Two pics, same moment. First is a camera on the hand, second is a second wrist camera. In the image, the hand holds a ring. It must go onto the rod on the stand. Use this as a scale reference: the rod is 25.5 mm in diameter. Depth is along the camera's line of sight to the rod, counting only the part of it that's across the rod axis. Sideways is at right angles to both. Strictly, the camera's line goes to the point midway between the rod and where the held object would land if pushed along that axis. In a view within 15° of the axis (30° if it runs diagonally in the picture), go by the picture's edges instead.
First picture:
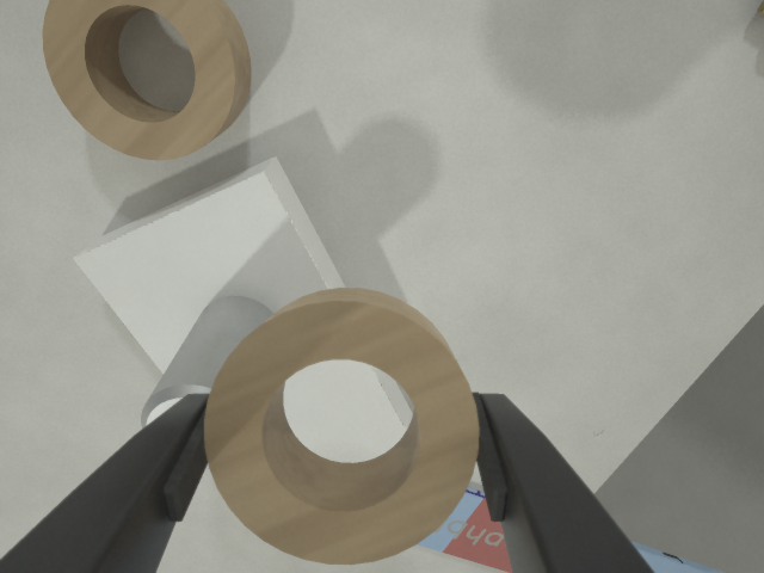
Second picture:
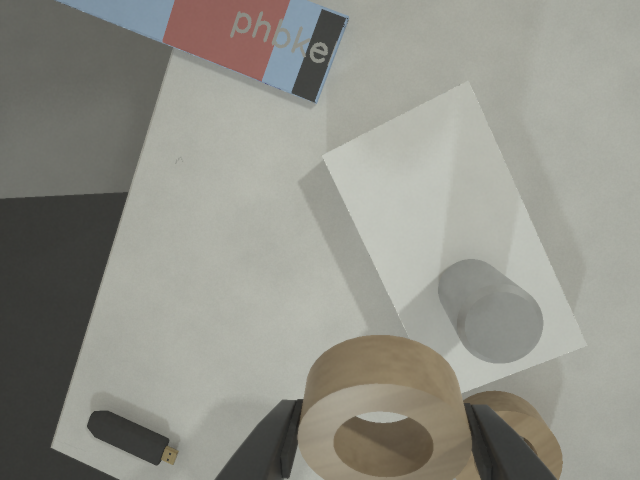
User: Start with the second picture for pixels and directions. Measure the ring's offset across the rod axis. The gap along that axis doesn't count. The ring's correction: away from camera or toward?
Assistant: Toward the camera.
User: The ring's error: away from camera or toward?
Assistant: Away from the camera.
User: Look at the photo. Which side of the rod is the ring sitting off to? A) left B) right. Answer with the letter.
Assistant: A
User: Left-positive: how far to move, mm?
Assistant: -40.3 mm
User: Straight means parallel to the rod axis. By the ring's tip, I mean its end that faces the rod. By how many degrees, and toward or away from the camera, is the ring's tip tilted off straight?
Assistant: 20 degrees, toward the camera.
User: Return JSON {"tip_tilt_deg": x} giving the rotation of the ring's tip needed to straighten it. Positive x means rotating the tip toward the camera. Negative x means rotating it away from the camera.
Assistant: {"tip_tilt_deg": -20}
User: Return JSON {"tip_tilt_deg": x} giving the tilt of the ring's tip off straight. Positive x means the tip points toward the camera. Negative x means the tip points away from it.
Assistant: {"tip_tilt_deg": 20}
